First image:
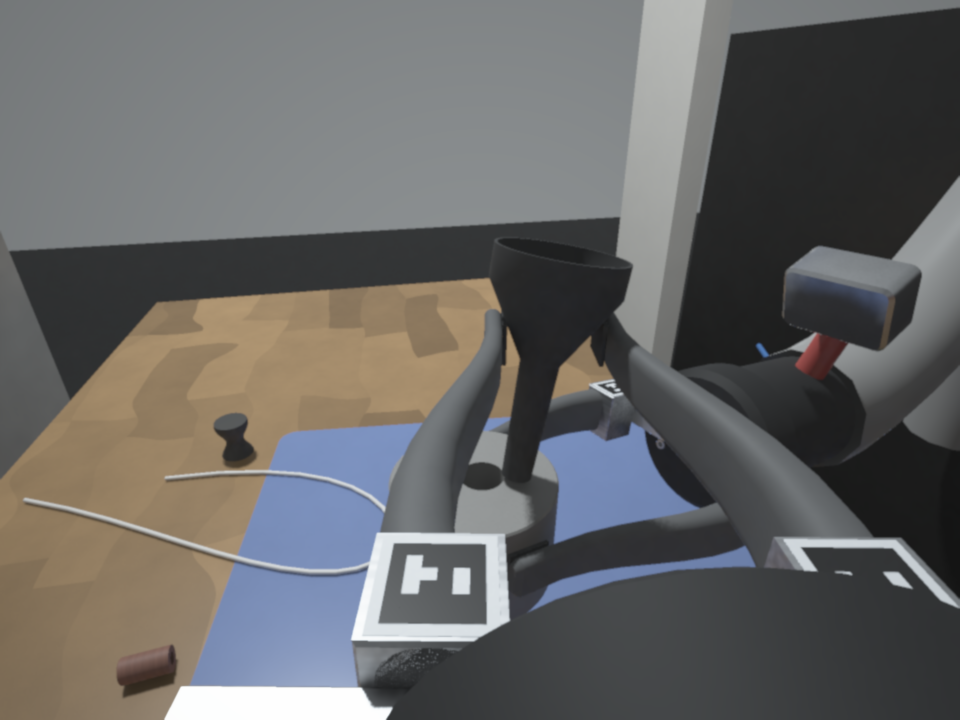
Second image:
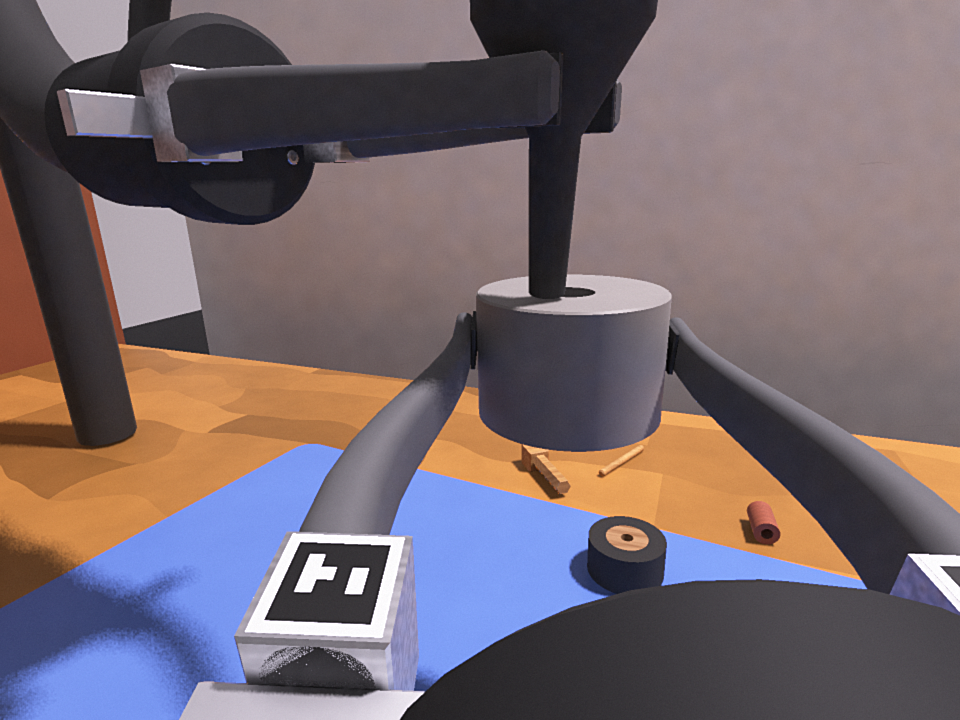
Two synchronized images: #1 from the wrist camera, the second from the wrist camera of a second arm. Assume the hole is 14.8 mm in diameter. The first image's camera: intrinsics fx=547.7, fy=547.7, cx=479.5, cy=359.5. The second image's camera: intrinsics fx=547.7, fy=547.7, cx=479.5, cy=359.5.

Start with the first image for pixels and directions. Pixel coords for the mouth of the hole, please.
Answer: (481, 475)

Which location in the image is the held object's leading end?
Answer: (516, 474)

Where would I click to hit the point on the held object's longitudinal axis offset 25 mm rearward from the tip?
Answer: (530, 405)

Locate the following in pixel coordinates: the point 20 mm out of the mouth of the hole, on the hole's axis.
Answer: (482, 425)

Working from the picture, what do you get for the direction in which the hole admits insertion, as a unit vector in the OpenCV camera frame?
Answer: [-0.01, 0.89, 0.45]

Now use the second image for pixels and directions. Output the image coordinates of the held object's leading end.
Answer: (546, 292)

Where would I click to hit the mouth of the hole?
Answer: (569, 292)

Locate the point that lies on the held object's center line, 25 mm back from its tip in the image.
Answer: (551, 198)

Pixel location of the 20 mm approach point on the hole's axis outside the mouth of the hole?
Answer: (571, 220)

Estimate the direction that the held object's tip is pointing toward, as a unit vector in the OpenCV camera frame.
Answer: [0.01, 0.87, 0.49]

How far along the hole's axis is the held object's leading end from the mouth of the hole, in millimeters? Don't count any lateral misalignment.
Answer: 2 mm

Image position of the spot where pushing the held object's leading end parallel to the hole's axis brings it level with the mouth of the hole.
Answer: (546, 298)

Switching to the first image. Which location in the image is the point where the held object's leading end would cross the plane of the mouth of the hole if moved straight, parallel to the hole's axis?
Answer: (516, 478)

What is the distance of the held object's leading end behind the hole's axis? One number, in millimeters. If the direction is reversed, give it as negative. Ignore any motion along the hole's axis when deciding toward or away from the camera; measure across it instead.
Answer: -1

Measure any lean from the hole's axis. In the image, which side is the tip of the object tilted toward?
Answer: Left

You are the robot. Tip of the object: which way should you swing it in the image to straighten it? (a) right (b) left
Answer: a

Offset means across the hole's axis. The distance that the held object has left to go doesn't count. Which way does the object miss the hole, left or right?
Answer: right

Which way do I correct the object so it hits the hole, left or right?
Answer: left

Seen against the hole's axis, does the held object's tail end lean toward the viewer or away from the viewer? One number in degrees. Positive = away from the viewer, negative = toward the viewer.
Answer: 7.3

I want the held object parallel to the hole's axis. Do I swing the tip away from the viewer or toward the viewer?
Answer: away
